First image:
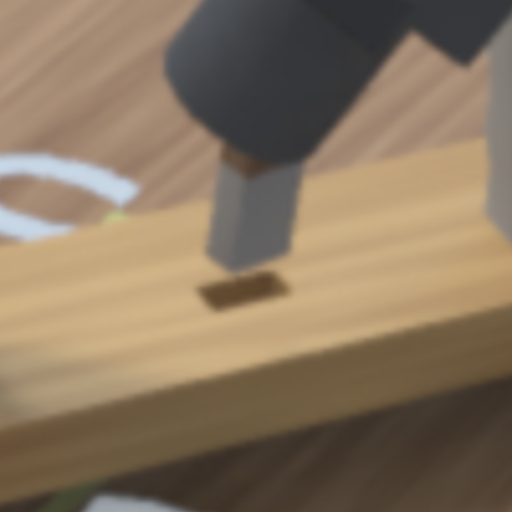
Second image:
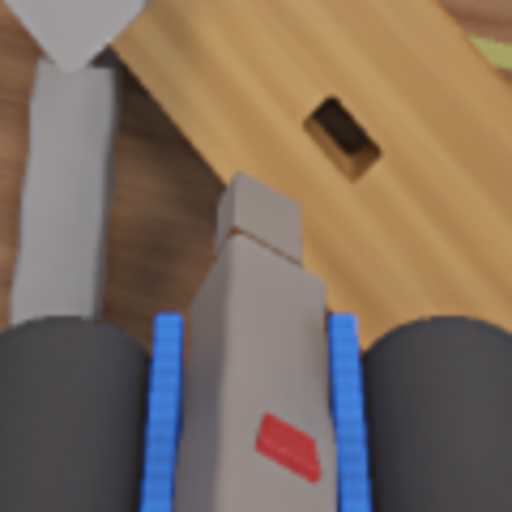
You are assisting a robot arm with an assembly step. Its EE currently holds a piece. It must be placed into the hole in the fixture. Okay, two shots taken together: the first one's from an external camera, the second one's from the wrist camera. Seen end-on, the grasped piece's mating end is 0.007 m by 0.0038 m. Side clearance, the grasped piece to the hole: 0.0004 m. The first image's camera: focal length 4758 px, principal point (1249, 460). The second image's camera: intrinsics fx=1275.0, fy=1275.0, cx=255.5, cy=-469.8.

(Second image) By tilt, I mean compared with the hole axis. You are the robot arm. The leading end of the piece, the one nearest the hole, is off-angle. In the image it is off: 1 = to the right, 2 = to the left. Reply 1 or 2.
2
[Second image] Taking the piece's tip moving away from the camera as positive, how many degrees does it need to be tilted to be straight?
8°
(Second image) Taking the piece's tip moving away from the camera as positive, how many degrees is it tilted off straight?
-8°
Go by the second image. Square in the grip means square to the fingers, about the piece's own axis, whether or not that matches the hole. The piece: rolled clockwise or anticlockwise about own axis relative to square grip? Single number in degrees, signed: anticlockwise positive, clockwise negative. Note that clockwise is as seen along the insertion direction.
-29
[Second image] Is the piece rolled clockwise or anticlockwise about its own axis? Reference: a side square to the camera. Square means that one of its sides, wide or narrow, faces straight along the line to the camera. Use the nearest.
Clockwise
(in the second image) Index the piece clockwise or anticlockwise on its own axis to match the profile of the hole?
Clockwise
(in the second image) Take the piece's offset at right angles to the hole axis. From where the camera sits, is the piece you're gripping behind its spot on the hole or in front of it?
Behind
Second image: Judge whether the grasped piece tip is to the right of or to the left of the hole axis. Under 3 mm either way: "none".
Left
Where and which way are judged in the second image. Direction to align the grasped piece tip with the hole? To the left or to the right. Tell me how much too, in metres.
Right, 0.0079 m
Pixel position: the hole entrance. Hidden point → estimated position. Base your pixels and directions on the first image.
(243, 290)
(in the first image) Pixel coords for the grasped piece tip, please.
(247, 255)
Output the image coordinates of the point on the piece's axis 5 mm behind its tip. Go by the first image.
(254, 208)
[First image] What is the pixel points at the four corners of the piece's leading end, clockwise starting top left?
(202, 256), (262, 234), (291, 255), (231, 277)
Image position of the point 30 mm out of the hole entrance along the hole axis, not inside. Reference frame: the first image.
(238, 1)
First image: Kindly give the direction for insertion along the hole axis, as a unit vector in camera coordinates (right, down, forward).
[-0.10, 0.82, 0.56]
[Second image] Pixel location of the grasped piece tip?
(259, 203)
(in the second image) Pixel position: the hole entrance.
(341, 138)
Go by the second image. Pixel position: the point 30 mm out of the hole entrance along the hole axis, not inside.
(349, 260)
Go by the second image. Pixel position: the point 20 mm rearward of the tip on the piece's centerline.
(257, 334)
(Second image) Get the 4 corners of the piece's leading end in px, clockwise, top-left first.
(237, 167), (301, 204), (282, 239), (217, 202)
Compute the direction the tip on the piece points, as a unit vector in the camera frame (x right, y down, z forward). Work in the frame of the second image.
[0.01, 0.01, 1.00]
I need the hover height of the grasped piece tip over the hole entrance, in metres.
0.0091 m
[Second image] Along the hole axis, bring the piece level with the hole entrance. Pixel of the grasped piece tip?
(263, 170)
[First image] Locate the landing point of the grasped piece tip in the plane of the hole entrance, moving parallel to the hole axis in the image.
(248, 342)
